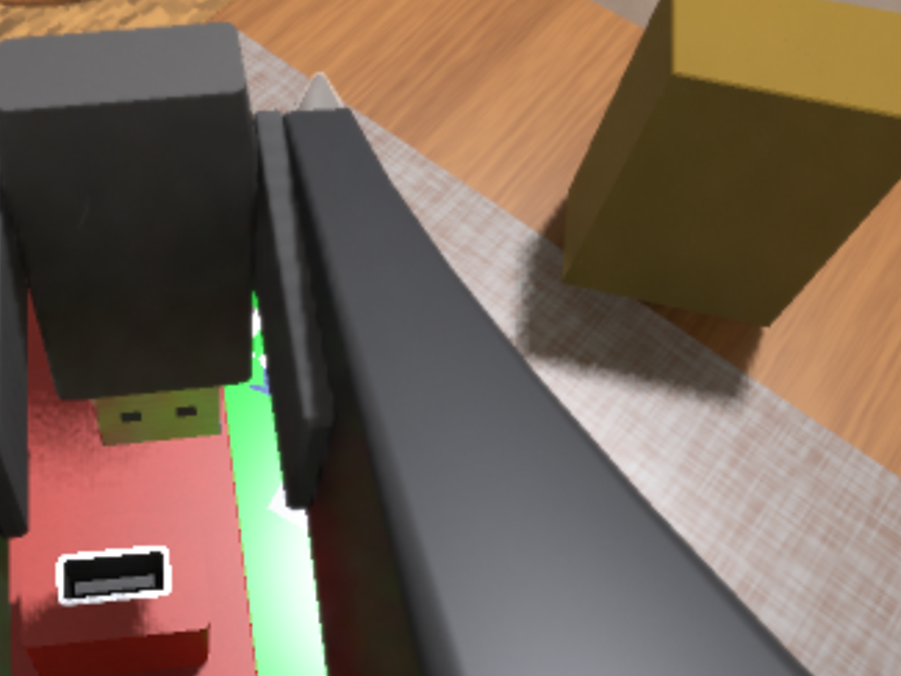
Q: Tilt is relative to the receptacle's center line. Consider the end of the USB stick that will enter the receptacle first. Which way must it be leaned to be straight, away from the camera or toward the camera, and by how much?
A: Away from the camera, 4°
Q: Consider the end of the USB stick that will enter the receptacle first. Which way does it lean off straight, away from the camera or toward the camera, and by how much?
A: Toward the camera, 4°
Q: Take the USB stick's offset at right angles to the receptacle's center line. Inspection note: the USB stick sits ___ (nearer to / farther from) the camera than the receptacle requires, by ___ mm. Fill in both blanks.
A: Farther from, 5 mm
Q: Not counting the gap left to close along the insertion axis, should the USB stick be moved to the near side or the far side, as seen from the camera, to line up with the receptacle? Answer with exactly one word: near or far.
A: near
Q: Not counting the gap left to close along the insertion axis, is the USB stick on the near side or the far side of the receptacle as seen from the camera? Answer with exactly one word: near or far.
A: far
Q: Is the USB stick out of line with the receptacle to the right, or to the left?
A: right
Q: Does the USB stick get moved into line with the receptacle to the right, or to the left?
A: left
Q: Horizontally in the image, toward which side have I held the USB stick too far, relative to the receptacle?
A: The right.
